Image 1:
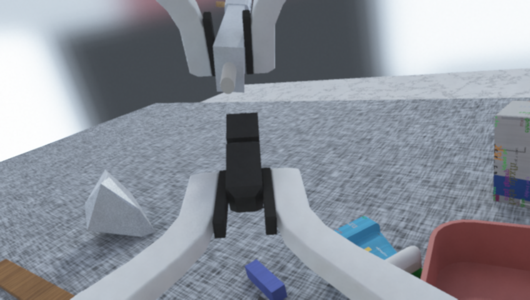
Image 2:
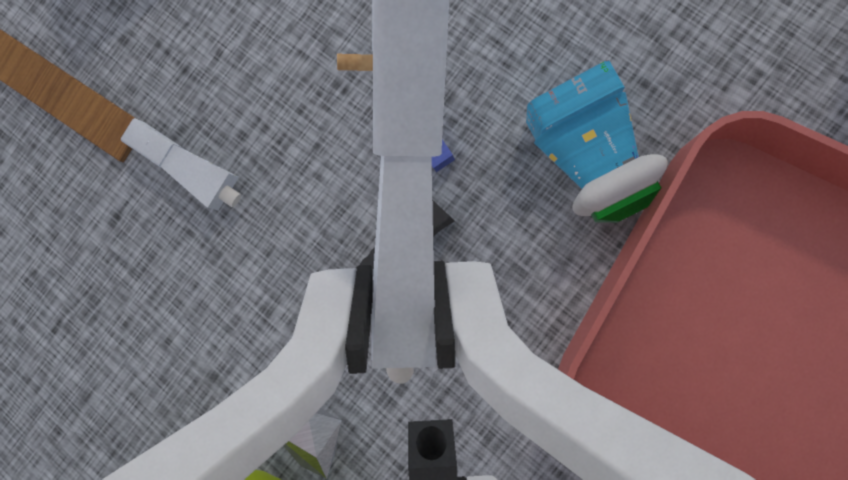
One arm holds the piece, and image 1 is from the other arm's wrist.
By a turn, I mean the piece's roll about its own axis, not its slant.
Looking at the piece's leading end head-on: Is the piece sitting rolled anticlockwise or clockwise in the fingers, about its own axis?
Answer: clockwise

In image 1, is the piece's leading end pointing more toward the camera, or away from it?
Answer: toward

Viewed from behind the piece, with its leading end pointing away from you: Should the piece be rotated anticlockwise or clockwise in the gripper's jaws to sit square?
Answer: clockwise
